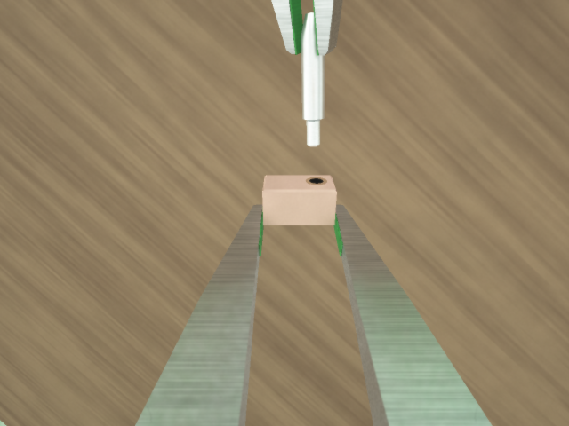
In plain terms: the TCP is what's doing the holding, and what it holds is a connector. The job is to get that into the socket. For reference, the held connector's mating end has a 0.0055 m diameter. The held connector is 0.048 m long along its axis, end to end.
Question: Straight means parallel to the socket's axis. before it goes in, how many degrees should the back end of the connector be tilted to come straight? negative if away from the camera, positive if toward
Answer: +5°

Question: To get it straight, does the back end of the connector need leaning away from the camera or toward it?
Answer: Toward the camera

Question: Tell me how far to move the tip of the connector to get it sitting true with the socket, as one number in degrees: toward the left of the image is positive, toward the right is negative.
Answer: 2°

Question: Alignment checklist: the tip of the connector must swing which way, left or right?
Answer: left

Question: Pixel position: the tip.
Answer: (313, 146)

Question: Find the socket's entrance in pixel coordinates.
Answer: (316, 181)

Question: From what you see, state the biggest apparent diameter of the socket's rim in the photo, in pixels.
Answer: 14 px

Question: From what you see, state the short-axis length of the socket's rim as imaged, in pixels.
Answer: 5 px

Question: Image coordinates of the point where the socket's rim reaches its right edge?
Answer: (323, 181)

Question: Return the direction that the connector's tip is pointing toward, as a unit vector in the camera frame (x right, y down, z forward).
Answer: [0.03, 0.93, 0.36]

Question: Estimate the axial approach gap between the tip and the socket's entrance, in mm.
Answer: 15.0 mm

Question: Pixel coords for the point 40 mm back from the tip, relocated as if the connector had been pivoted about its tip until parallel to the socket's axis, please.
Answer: (317, 37)

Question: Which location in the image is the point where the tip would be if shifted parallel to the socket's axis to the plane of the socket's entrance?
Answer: (312, 180)

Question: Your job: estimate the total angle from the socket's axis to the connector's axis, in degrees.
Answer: 6°
